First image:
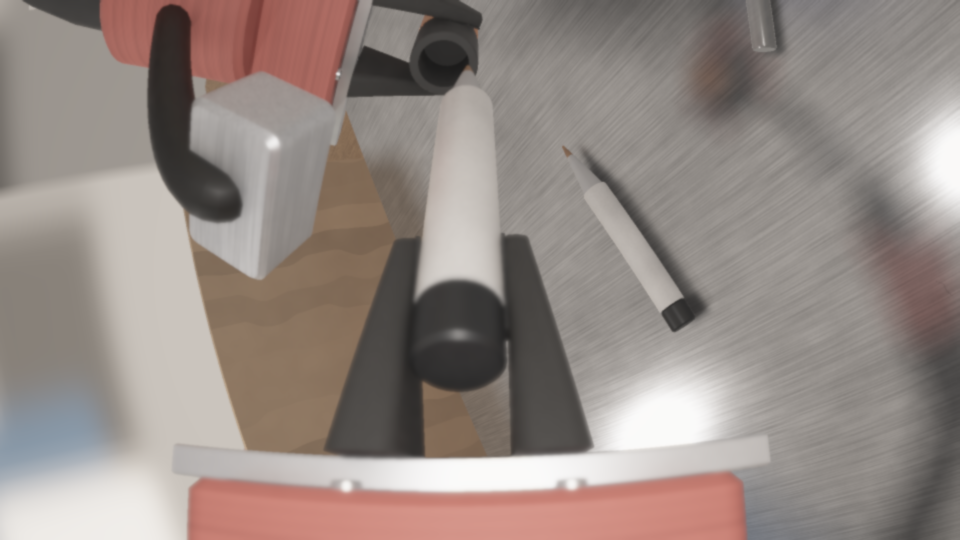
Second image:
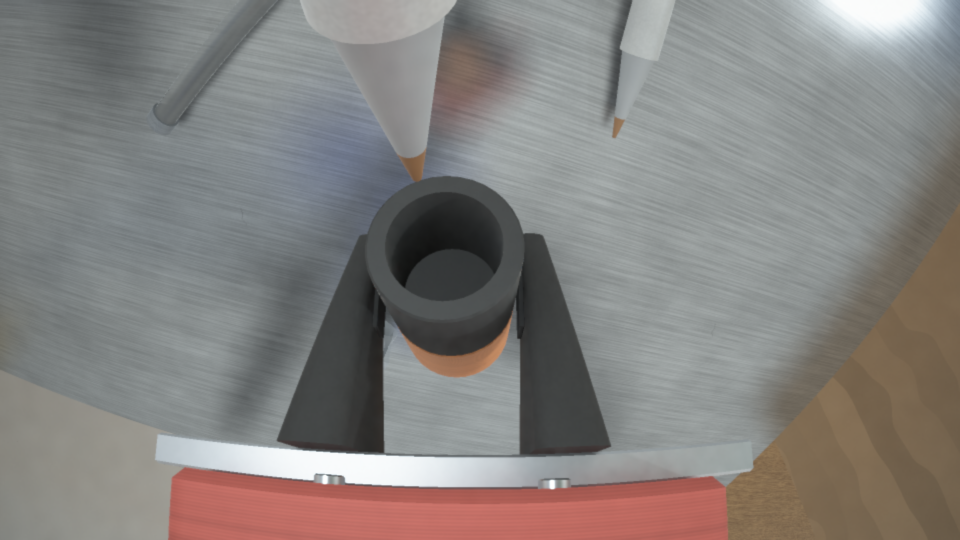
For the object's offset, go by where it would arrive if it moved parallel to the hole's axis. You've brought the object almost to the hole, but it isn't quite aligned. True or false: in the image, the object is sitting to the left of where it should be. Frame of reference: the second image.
True
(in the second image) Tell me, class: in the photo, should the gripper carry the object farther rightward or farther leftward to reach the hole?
It should carry it farther rightward.
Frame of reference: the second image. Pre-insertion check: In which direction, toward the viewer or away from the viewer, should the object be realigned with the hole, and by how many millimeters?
Toward the viewer, 9.2 mm
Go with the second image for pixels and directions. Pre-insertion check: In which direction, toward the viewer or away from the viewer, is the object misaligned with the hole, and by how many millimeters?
Away from the viewer, 9.2 mm
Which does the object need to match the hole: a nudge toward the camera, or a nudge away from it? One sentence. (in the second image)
It needs a nudge toward the camera.
